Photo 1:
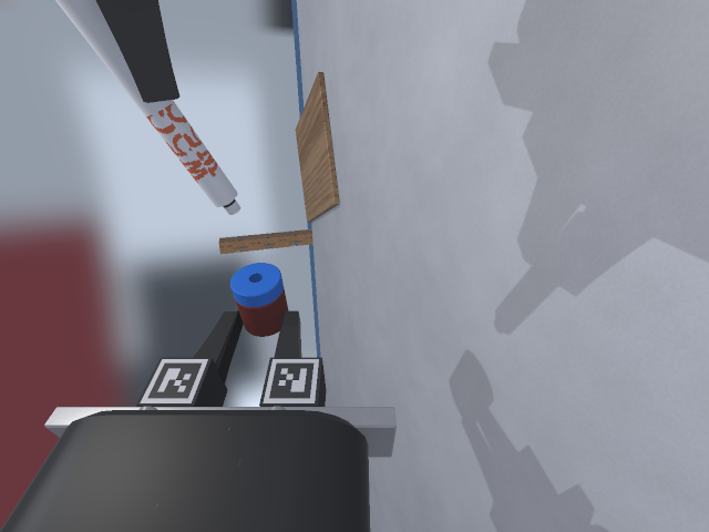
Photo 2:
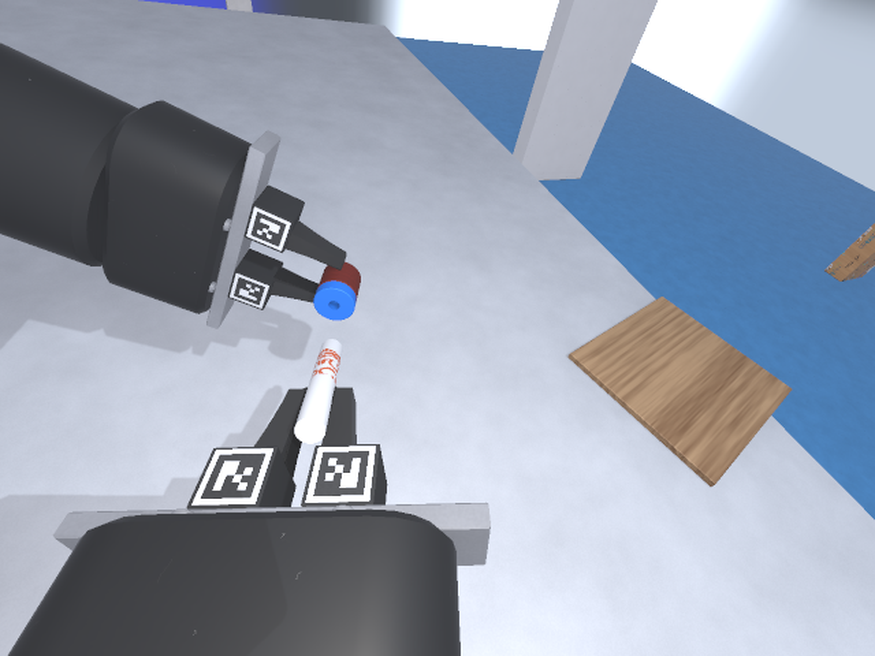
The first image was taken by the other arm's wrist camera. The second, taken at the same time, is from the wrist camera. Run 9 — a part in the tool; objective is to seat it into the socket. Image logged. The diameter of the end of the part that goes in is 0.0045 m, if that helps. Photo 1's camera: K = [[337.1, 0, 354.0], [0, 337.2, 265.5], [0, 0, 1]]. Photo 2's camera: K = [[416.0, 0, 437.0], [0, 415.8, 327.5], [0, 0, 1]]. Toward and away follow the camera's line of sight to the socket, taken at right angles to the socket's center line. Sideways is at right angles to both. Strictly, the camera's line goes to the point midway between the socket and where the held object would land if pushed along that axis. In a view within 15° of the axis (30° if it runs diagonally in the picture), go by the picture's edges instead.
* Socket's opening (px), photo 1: (255, 277)
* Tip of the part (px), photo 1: (235, 210)
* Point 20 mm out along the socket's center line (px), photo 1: (244, 233)
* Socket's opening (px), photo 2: (334, 305)
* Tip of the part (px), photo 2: (333, 343)
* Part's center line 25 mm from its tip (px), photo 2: (325, 371)
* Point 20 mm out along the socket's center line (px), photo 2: (325, 334)
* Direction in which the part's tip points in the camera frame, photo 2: [-0.13, -0.36, 0.93]
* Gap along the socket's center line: 27 mm
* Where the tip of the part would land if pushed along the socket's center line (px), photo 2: (343, 304)
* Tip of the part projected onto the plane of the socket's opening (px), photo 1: (251, 271)
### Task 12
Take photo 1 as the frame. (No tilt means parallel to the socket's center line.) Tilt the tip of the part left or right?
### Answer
Left
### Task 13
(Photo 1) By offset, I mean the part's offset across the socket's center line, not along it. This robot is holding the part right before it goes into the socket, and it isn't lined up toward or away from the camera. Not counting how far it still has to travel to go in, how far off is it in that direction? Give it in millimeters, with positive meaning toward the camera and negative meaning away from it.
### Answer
-4 mm
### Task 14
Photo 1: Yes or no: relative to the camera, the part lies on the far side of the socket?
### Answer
Yes
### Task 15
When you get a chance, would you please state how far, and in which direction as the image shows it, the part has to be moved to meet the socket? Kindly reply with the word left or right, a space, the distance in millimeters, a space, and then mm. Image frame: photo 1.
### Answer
right 1 mm
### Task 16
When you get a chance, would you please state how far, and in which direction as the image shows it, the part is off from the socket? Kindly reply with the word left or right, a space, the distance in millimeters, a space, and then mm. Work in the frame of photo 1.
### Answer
left 1 mm
